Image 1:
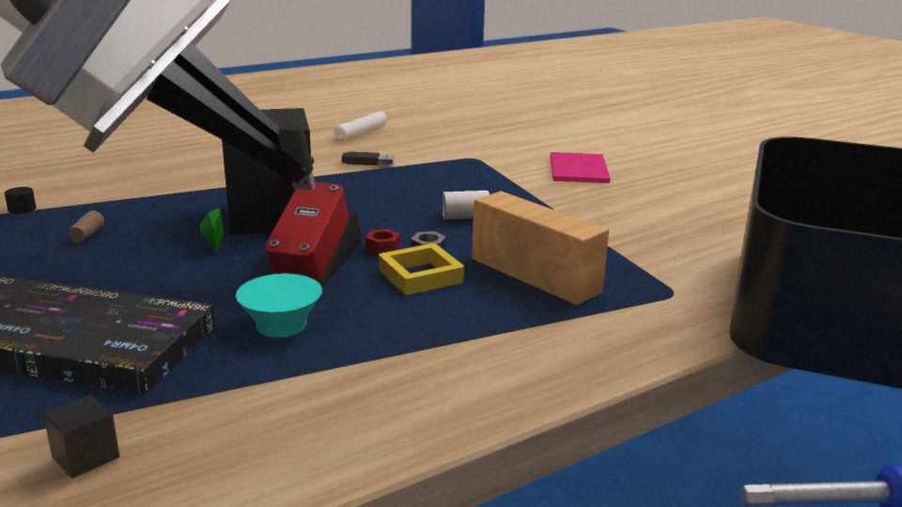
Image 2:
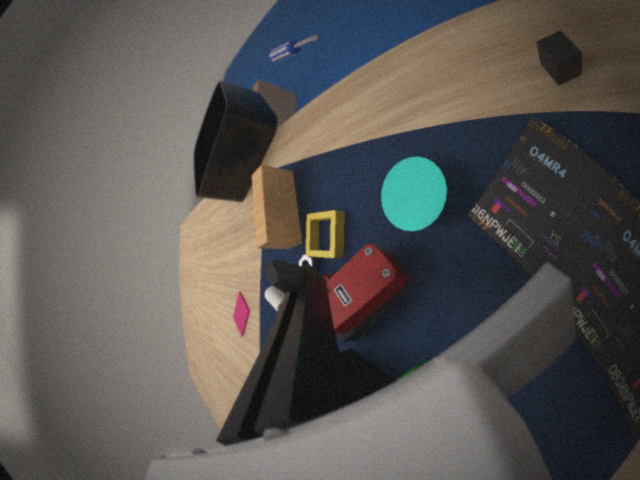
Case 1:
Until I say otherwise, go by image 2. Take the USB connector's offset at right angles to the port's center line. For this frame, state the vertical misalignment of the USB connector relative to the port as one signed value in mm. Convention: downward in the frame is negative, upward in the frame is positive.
+3.3 mm
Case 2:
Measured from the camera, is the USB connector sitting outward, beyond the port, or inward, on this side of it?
Outward
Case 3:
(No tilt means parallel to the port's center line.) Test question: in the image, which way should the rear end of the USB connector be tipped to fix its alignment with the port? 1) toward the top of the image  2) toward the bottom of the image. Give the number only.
1
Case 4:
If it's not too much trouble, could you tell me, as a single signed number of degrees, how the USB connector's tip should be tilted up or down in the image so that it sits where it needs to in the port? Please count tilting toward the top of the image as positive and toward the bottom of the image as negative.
-2°
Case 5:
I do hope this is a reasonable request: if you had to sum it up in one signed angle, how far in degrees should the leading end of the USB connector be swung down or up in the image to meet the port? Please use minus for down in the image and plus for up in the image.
-2°
